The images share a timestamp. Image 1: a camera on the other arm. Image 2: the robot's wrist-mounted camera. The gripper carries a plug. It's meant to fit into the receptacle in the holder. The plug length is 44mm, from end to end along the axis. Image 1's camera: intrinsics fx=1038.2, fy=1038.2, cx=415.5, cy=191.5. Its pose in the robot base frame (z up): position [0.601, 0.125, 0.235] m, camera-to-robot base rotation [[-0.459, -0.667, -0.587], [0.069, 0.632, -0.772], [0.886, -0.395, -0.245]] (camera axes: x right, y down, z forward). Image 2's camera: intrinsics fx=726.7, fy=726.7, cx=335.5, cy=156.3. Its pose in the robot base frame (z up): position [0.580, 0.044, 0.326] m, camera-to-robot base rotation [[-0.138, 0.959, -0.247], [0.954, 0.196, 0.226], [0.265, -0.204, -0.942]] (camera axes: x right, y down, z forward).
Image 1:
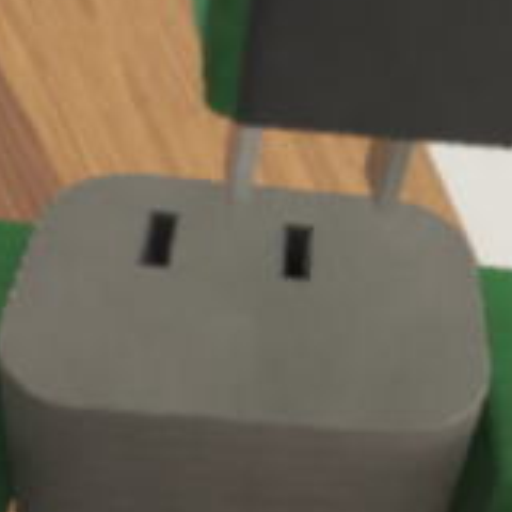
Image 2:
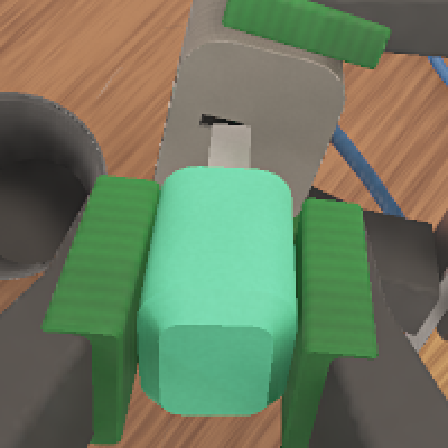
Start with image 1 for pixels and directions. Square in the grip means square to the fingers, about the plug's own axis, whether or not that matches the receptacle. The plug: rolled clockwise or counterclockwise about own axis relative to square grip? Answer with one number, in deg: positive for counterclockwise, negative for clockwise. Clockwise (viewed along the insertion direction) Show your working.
Across its tip, its midline runs from (225, 191) to (385, 195)
Square in the fingers, that would run from (225, 188) to (385, 198)
So it's rolled about 3° counterclockwise
So: 3
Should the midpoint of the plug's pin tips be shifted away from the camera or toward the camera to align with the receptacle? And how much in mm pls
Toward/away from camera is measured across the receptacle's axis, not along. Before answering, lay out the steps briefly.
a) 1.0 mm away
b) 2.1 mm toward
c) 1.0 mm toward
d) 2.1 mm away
Image 1: tip at (307, 193), receptacle at (228, 244)
Image 2: tip at (230, 158), receptacle at (213, 150)
Let g be the gap along the axis, d the offset away from image 1's camera, and s the offset to the right in image 1
s ≈ 6.5 mm
In image 1 it looks 4.9 mm out along the axis: 0.74 g + 0.67 d - 0.03 s = 4.9
In image 2 it looks 2.9 mm across the axis (right is positive): -0.99 d + 0.12 s = 2.9
Solving: g = 8.8 mm, d = -2.1 mm
So: d
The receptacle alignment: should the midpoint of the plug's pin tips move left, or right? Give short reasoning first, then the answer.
Tip at (307, 193), receptacle at (228, 244)
Gap along the axis ≈ 8.8 mm
Pushed straight in, it lands at (297, 266)
Its miss has a component of 70.8 px right
Scale that way ≈ 10.86 px/mm
Offset = 70.8 / 10.86 = 6.5 mm
So: left
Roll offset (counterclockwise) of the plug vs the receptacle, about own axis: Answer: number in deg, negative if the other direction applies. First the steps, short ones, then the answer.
Across its tip, its midline runs from (225, 191) to (385, 195)
Matched to the receptacle, that would run from (225, 181) to (386, 205)
So it's rolled about 11° counterclockwise
So: 11
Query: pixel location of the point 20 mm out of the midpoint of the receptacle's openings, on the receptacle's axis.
(242, 63)
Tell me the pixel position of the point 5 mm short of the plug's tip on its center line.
(317, 148)
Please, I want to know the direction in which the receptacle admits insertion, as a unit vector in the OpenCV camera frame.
[-0.17, 0.77, 0.62]
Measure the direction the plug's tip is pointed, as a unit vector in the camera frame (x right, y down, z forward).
[-0.23, 0.76, 0.61]
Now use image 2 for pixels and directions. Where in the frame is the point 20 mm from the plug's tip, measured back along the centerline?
(224, 237)
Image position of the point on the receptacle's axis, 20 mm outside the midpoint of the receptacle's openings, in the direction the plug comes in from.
(204, 228)
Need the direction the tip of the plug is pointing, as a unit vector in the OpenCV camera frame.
[-0.08, -0.60, 0.80]
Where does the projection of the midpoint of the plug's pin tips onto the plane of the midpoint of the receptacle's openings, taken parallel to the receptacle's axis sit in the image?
(233, 126)
